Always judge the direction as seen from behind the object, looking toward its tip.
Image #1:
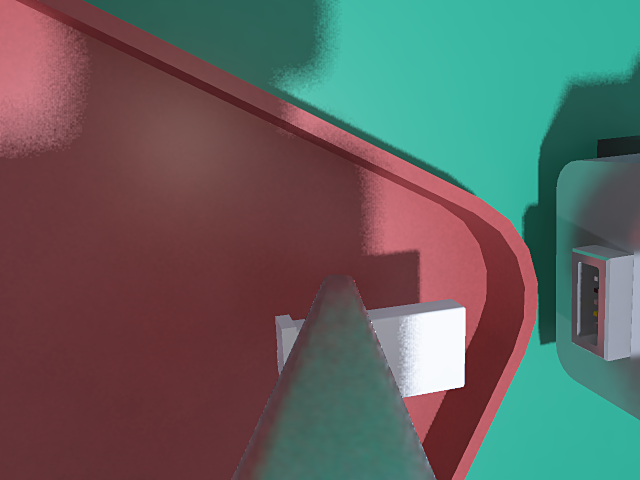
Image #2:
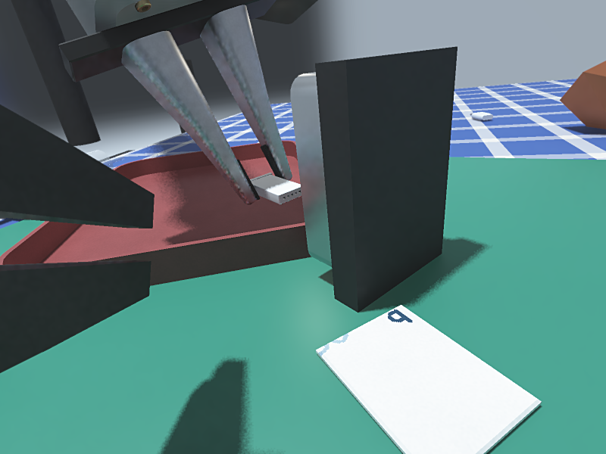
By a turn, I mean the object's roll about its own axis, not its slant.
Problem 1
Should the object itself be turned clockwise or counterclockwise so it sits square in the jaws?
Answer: clockwise
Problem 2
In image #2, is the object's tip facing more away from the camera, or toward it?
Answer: toward
